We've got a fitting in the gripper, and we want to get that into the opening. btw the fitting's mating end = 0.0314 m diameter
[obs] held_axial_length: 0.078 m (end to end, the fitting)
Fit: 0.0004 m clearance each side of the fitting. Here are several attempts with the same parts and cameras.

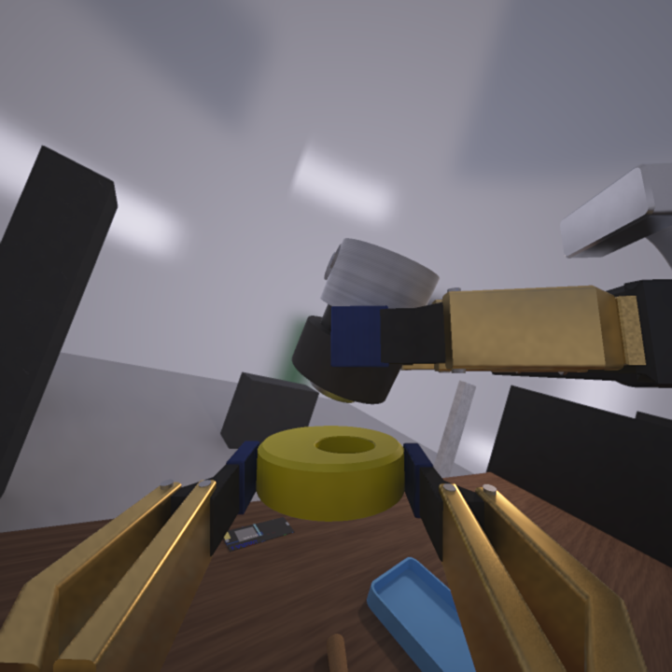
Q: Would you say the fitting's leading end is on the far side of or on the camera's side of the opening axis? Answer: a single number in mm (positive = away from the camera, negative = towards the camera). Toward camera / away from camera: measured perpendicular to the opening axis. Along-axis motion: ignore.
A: 6.2
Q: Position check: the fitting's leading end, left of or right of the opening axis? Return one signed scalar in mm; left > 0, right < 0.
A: 6.3
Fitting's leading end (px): (333, 388)
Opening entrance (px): (344, 443)

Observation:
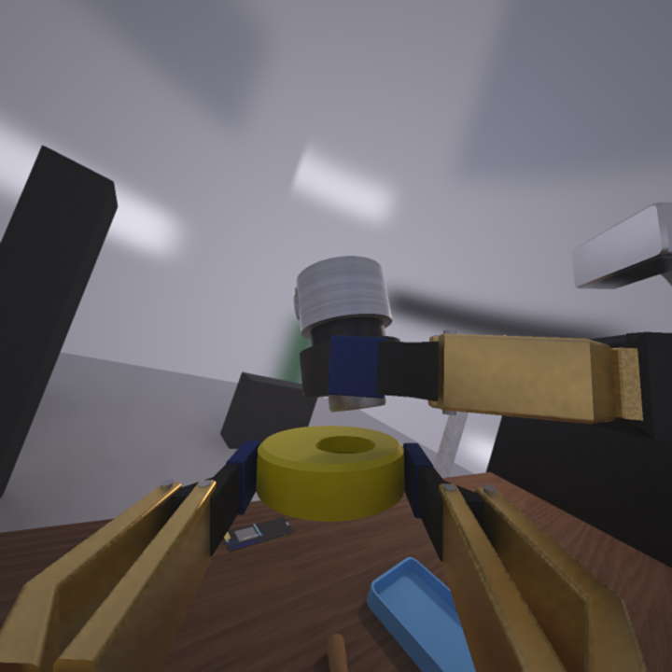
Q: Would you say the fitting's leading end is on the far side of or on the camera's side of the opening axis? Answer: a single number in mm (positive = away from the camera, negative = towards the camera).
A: -0.3
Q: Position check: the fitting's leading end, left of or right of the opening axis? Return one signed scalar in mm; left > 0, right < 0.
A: -7.2
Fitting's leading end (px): (358, 408)
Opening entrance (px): (344, 443)

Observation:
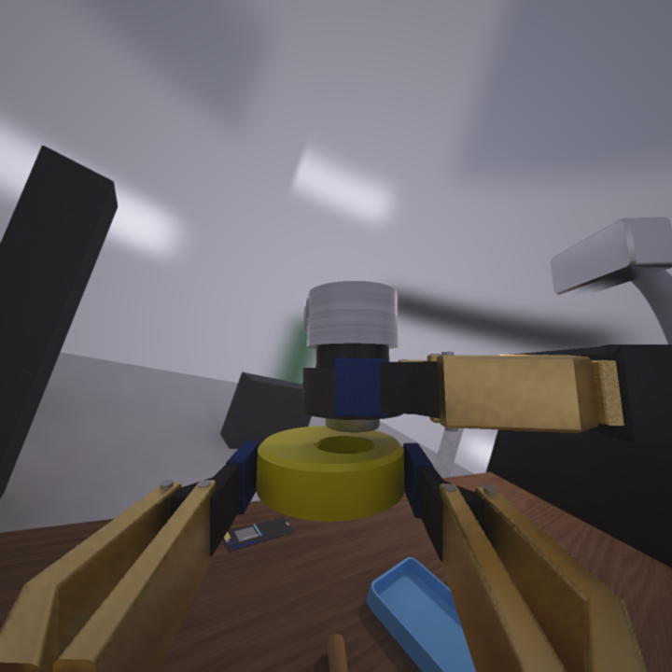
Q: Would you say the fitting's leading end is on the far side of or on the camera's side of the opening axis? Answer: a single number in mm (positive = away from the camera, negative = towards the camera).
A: 8.1
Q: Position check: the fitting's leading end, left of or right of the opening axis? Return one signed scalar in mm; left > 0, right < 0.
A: -4.3
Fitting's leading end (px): (352, 426)
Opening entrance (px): (344, 443)

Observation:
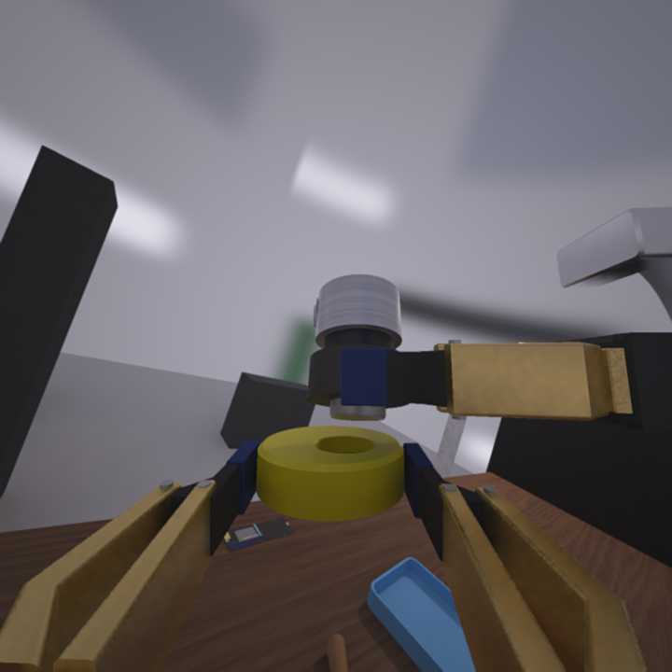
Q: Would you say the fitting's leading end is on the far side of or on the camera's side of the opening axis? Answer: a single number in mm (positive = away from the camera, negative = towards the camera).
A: 2.7
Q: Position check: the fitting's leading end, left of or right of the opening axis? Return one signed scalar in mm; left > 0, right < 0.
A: -7.1
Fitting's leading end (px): (357, 418)
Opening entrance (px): (344, 443)

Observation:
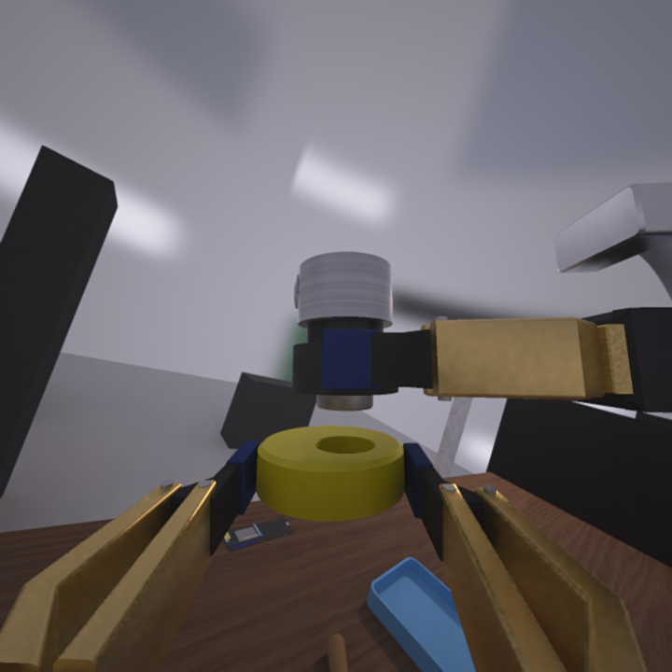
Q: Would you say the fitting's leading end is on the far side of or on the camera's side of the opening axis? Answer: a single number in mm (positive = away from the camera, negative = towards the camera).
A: 0.0
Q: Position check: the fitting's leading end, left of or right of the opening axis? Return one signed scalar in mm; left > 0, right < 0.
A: 0.0
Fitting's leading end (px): (344, 406)
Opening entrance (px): (344, 443)

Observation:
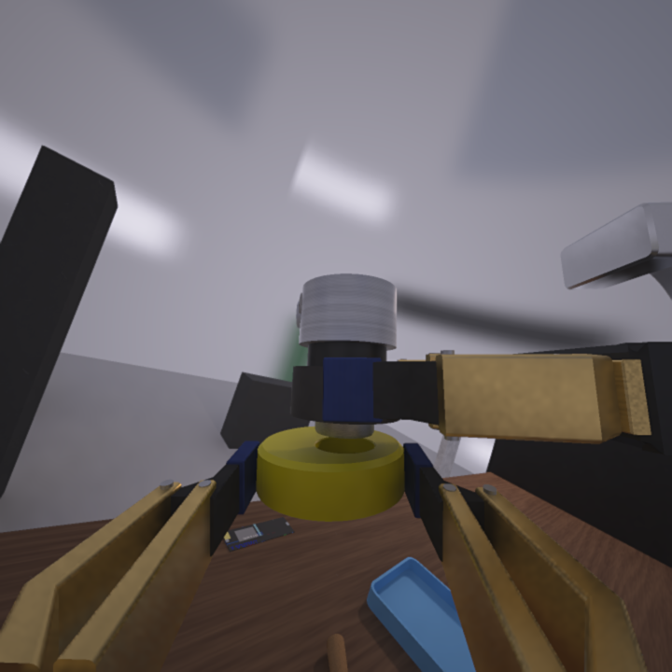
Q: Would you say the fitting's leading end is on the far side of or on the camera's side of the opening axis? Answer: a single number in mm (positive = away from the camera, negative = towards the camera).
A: -3.9
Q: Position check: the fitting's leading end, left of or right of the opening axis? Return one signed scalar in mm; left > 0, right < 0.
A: 0.4
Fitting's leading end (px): (344, 431)
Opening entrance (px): (344, 443)

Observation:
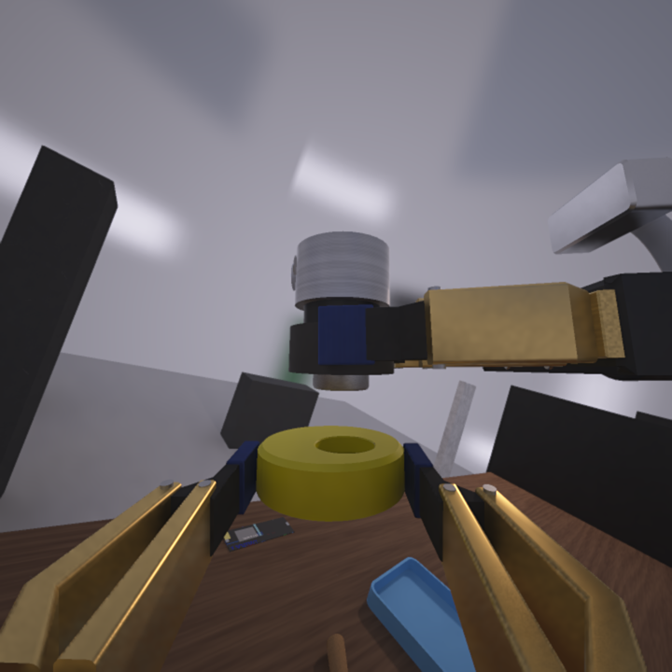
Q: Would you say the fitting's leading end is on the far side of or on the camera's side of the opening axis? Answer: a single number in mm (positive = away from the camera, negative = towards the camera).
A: 0.1
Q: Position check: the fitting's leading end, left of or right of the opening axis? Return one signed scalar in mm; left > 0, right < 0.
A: 2.3
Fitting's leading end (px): (340, 387)
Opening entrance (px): (344, 443)

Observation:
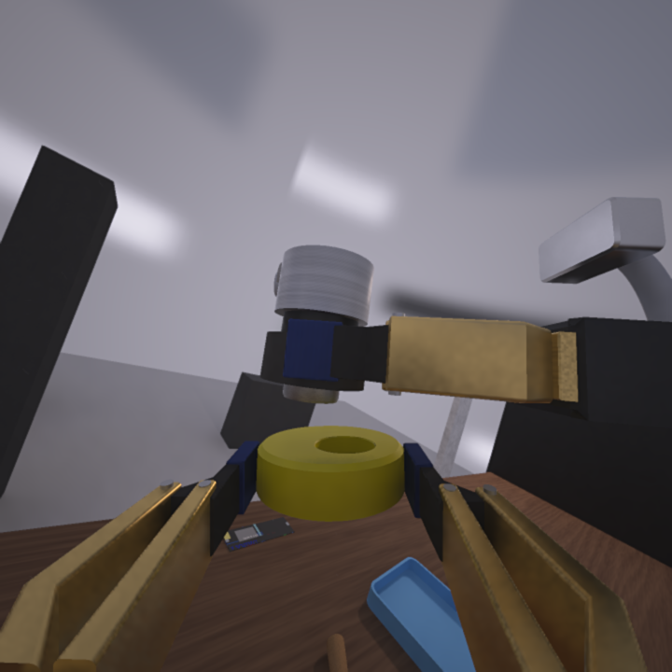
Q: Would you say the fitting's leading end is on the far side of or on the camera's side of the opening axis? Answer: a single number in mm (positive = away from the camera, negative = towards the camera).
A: 2.6
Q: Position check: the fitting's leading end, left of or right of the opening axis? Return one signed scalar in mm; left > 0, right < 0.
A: 19.2
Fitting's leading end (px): (310, 398)
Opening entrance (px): (344, 443)
